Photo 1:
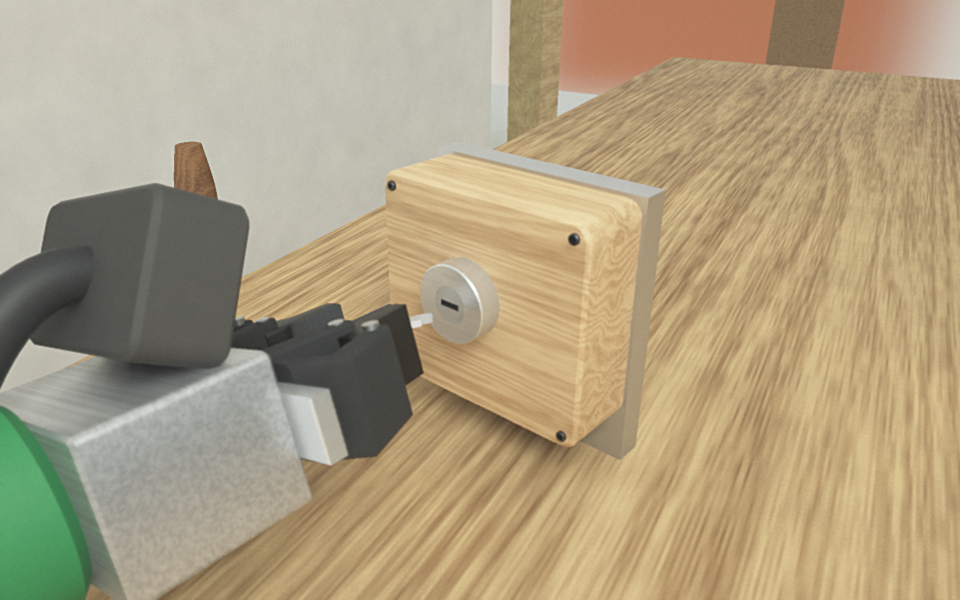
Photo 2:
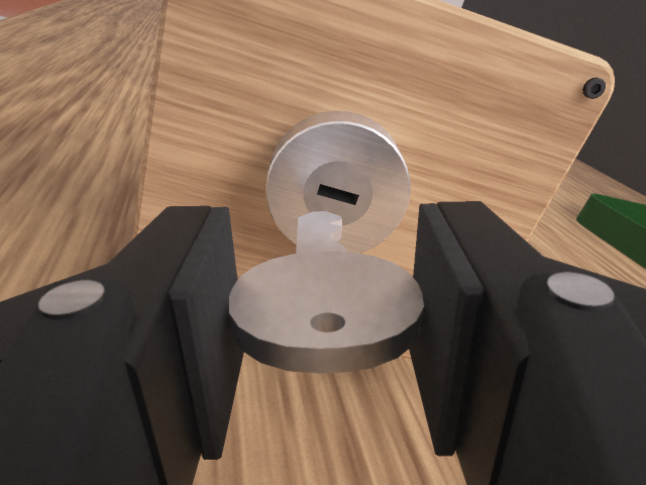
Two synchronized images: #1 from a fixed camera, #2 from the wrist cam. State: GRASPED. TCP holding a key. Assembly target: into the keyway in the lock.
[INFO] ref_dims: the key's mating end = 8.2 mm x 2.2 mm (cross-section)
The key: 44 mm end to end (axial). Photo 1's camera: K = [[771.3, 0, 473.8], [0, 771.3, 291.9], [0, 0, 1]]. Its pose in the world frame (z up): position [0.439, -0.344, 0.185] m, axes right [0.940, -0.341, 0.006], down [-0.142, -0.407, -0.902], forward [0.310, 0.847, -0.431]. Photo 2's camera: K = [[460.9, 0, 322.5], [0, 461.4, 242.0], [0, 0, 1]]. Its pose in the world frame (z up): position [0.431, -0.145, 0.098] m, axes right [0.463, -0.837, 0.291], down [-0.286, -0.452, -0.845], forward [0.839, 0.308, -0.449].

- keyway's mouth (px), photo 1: (449, 305)
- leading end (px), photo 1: (430, 316)
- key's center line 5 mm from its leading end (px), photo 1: (420, 320)
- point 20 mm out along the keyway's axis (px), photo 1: (408, 325)
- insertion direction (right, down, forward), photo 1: [0.65, -0.32, 0.68]
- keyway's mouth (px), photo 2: (338, 194)
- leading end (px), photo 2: (319, 216)
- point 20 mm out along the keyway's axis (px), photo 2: (342, 240)
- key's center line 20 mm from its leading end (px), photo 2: (322, 261)
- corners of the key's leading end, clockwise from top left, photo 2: (313, 211), (326, 211), (326, 221), (313, 222)
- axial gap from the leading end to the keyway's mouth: 6.7 mm
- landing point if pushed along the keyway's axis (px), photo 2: (319, 203)
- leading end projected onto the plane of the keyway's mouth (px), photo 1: (443, 309)
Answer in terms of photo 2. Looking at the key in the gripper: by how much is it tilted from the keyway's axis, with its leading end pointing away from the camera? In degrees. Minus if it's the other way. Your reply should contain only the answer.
5
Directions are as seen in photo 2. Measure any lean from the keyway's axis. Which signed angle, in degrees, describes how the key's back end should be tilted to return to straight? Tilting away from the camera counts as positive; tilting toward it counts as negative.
+5°
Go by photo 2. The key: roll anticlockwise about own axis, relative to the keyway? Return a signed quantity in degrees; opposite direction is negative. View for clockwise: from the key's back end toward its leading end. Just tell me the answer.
18
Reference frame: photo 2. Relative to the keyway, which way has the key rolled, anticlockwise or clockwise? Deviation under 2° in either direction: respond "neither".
anticlockwise
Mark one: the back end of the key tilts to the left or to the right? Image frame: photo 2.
right
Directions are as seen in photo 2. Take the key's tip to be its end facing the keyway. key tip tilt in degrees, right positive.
-2
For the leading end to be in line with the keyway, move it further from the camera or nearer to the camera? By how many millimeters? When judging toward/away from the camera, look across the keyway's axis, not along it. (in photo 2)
nearer, 1.7 mm
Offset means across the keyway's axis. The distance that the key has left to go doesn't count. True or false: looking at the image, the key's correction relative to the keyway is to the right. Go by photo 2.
True
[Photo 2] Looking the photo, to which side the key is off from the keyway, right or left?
Left
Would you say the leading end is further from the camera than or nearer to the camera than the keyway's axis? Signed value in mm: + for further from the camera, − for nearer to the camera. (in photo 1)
4.1
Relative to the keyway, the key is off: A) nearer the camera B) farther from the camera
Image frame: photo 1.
B
